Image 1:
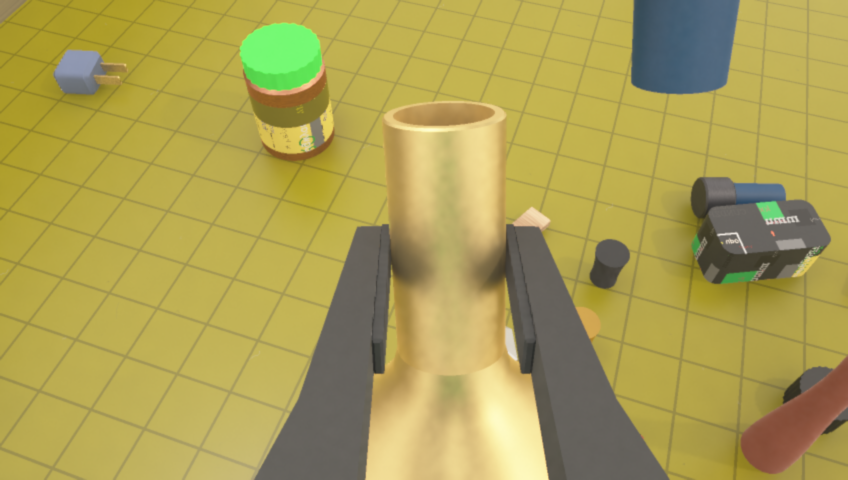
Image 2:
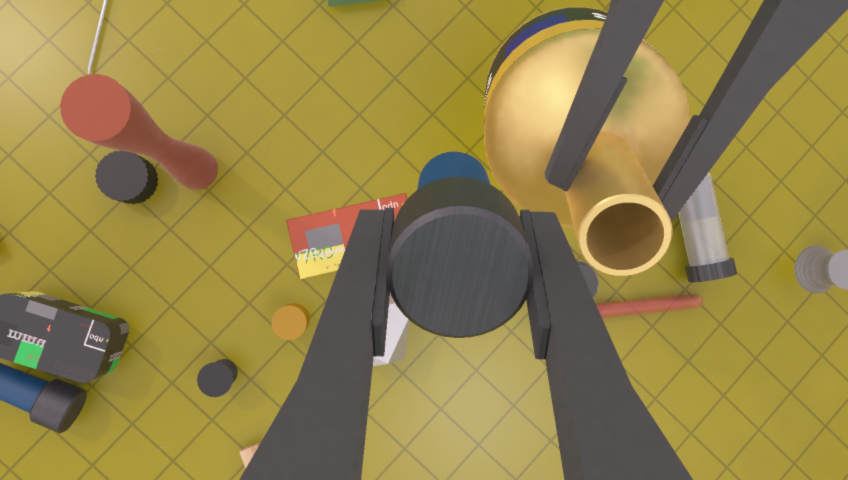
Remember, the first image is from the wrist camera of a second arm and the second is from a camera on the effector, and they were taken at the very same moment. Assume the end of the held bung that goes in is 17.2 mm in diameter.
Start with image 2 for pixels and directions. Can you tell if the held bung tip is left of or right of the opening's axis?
left
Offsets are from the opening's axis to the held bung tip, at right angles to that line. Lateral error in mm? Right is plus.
-36.6 mm
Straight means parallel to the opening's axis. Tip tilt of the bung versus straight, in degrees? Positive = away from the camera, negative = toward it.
+3°
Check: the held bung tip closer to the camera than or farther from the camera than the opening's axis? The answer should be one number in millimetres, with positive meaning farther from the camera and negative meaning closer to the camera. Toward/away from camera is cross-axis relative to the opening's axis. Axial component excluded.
-20.8
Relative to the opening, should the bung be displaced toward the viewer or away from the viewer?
Away from the viewer
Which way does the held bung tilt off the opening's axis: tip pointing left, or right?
left
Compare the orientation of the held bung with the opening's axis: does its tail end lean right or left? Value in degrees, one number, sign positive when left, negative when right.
-5
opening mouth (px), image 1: [443, 113]
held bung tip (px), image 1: [677, 80]
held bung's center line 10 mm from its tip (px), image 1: [683, 22]
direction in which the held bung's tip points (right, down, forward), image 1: [0.08, 0.88, 0.47]
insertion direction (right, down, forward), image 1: [0.04, 0.92, 0.40]
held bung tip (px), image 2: [453, 185]
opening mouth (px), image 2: [624, 237]
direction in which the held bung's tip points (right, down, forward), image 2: [0.02, -0.39, 0.92]
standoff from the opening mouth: 3.0 mm
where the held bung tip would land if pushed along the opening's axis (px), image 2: [454, 181]
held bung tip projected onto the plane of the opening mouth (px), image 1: [676, 97]
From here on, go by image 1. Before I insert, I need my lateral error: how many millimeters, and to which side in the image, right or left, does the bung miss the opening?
40.1 mm, right
